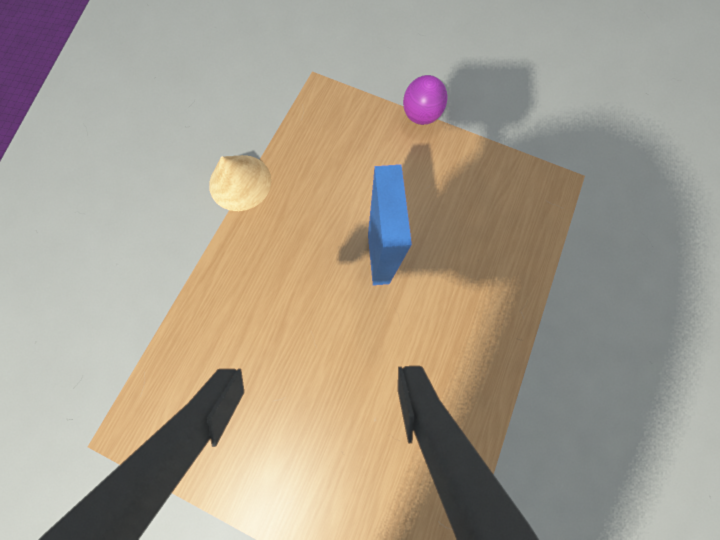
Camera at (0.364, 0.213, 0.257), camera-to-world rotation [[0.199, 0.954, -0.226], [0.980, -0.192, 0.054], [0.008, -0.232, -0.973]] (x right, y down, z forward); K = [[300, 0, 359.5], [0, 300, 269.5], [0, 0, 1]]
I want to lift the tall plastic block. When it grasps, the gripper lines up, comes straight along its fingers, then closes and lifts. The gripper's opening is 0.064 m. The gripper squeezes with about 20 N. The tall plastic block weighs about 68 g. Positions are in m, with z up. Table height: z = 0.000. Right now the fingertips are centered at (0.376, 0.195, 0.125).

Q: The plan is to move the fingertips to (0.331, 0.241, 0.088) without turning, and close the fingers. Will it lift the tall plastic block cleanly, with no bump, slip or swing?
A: No

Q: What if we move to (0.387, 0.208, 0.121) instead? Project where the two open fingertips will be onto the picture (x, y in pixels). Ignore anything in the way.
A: (280, 398) and (431, 396)

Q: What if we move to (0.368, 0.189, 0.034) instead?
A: (280, 354) and (370, 353)

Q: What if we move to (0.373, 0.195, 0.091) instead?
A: (266, 365) and (388, 364)

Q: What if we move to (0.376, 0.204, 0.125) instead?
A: (264, 375) and (418, 373)
